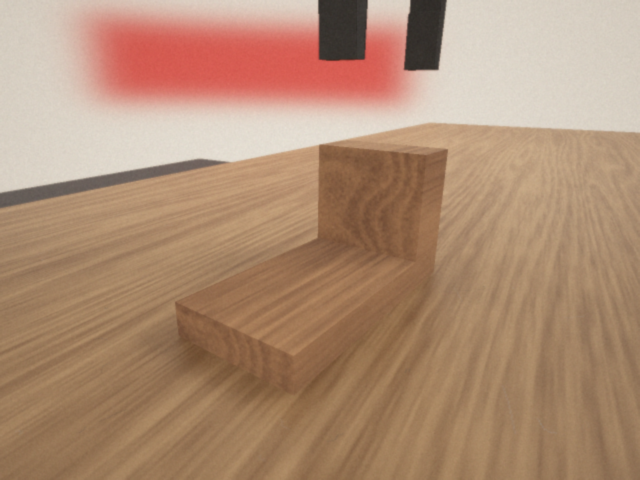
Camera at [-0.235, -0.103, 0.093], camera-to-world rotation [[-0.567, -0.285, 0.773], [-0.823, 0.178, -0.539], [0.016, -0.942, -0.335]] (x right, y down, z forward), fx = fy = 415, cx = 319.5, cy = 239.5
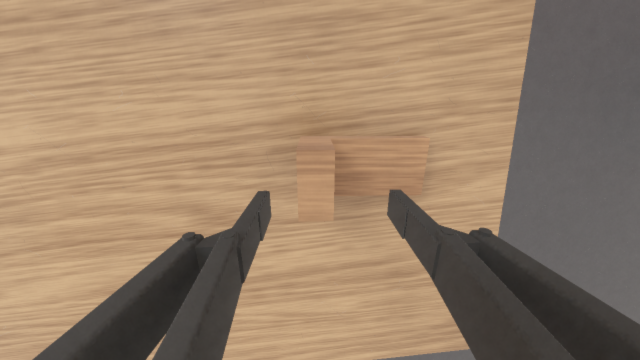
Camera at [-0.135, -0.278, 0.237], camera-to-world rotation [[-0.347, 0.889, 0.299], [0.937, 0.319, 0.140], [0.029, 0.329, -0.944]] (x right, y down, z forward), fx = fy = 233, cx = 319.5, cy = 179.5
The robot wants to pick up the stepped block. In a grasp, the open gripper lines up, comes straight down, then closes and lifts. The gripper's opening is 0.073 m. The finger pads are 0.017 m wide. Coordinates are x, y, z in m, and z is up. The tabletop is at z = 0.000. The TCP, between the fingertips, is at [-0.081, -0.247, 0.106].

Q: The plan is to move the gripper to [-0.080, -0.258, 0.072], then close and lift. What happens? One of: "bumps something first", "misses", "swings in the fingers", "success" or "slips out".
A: misses
